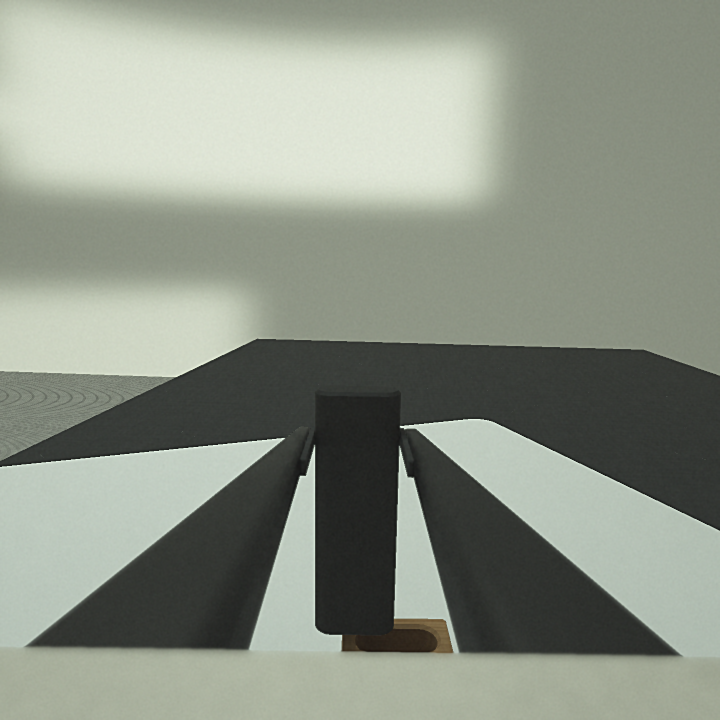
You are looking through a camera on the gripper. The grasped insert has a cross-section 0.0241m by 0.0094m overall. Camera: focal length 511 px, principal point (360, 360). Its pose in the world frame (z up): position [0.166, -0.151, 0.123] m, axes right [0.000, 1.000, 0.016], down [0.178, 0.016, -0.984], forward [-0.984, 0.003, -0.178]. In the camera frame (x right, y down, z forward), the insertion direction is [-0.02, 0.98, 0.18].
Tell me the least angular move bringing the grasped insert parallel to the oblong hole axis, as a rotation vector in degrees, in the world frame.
[0, 0, 0]
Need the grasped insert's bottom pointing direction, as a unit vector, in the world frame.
[0.00, 0.00, -1.00]
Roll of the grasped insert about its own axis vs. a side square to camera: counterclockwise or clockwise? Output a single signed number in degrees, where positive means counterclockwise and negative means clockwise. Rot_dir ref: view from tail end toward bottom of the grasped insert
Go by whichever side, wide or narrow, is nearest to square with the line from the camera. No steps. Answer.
0.0
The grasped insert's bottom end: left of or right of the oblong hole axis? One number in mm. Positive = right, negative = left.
-12.8
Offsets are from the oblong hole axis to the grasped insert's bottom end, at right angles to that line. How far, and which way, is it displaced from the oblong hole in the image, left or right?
12.8 mm left
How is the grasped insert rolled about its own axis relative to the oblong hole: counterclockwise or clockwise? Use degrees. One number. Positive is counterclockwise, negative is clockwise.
0.0
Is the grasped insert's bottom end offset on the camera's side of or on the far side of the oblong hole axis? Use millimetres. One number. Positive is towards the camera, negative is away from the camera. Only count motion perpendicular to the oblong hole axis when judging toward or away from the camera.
0.9
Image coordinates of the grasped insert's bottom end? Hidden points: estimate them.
(354, 626)
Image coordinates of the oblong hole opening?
(396, 637)
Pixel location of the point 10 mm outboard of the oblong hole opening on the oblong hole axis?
(397, 608)
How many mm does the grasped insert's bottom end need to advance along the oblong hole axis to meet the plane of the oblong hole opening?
4.0 mm
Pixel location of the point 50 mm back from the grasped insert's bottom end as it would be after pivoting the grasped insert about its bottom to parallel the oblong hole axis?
(356, 471)
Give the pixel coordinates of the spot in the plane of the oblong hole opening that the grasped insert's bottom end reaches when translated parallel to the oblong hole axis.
(354, 637)
